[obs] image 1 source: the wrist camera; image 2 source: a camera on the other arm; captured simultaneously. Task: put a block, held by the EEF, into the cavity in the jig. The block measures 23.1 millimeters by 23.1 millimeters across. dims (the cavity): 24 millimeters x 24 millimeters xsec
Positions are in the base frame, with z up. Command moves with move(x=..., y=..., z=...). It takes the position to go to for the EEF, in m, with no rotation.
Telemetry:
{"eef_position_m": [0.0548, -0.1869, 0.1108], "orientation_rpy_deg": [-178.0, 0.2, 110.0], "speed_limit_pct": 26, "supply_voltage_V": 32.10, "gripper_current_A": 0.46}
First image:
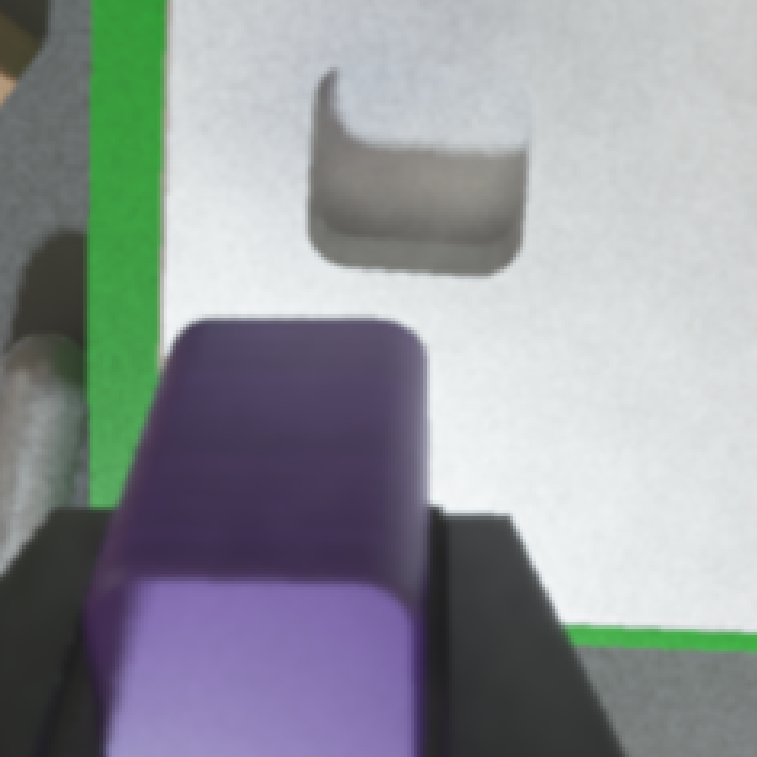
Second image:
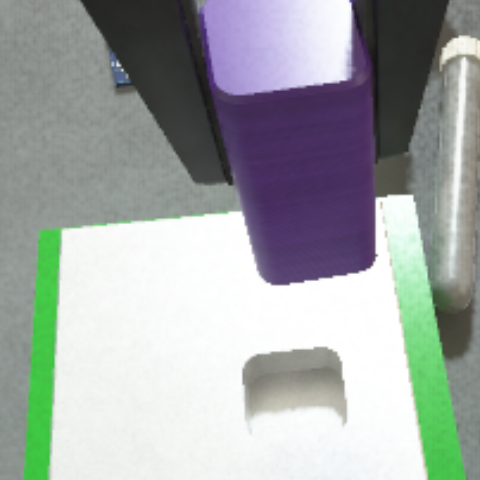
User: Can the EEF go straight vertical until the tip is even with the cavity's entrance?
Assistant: move(x=0.0548, y=-0.1869, z=0.0673)
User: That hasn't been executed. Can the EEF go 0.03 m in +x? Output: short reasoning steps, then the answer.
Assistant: Now at [0.0548, -0.1869, 0.1108]
Move by [0.0300, 0.0000, 0.0000]
x: 0.0548 + 0.0300 = 0.0848
y: -0.1869 + 0.0000 = -0.1869
z: 0.1108 + 0.0000 = 0.1108
Answer: move(x=0.0848, y=-0.1869, z=0.1108)
